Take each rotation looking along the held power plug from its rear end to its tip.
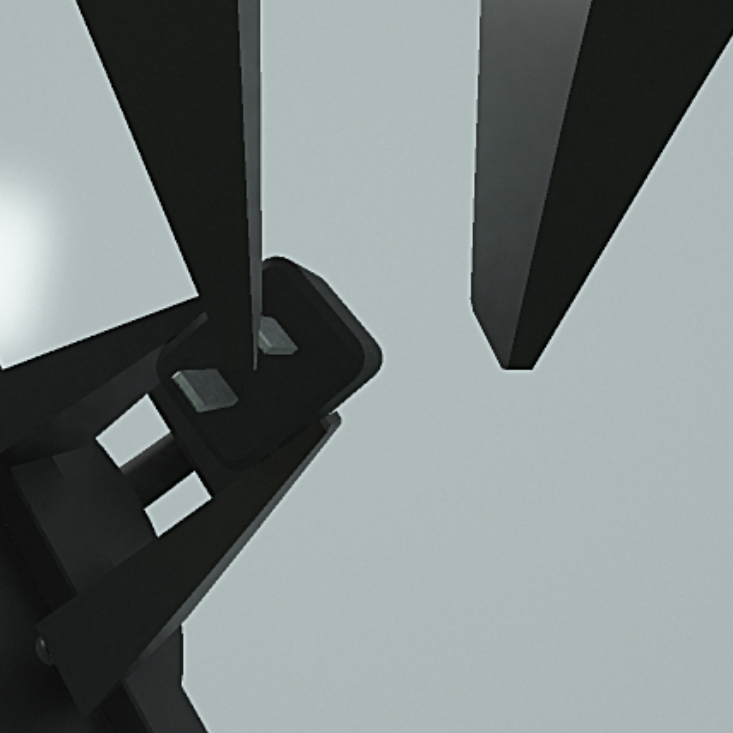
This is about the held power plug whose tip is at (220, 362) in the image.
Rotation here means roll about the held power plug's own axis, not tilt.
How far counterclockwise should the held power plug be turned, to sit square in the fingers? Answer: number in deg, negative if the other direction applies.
+4.2
